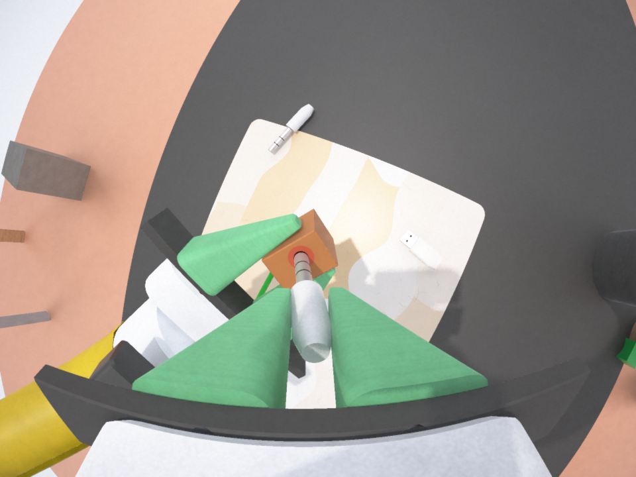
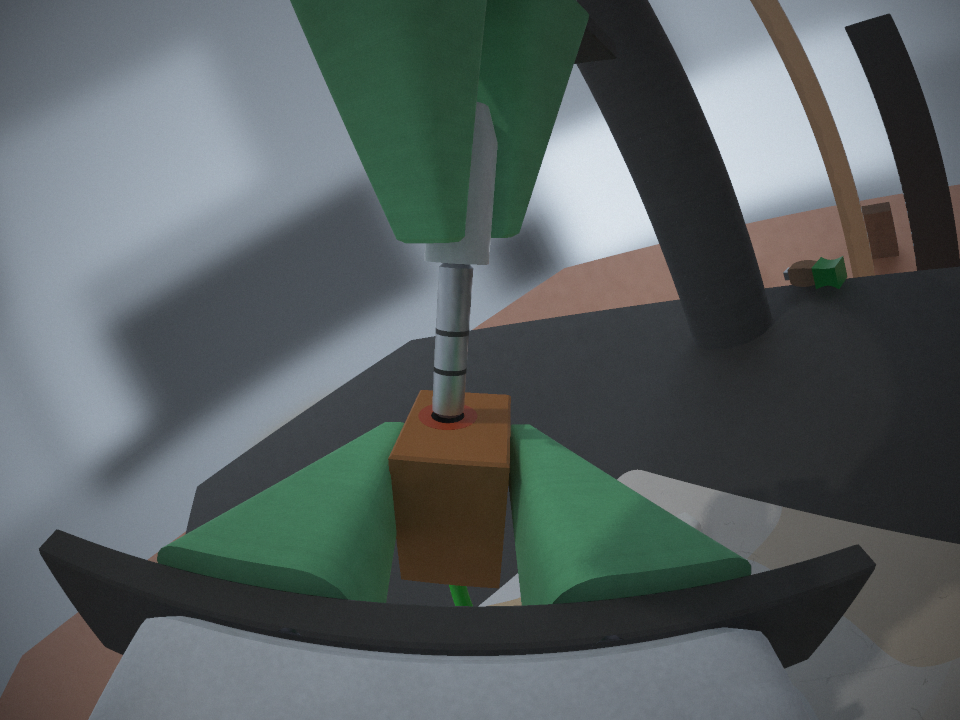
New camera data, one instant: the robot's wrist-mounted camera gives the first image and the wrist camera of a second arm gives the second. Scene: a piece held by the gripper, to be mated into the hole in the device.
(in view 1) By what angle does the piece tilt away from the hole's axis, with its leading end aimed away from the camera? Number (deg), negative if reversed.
1

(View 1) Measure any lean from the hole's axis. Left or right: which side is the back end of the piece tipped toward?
Right

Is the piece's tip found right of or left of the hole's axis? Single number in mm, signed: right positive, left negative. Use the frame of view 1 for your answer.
0.0

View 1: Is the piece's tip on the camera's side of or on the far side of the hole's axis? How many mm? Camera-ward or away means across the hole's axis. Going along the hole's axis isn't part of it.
0.0 mm

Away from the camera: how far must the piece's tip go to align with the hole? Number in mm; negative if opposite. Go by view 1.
0.0
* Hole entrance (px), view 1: [301, 257]
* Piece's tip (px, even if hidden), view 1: [301, 258]
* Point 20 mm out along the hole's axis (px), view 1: [299, 280]
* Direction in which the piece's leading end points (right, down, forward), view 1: [-0.12, -0.37, 0.92]
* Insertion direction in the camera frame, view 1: [-0.02, -0.39, 0.92]
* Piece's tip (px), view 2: [447, 413]
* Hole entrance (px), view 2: [447, 415]
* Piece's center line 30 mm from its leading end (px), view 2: [456, 262]
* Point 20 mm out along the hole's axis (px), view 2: [448, 318]
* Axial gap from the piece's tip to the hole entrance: 0.4 mm
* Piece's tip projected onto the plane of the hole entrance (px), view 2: [447, 415]
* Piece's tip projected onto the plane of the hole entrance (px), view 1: [301, 257]

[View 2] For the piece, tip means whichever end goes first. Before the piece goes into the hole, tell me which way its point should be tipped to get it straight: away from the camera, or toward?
Away

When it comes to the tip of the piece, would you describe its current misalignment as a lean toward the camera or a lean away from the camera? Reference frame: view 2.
Toward
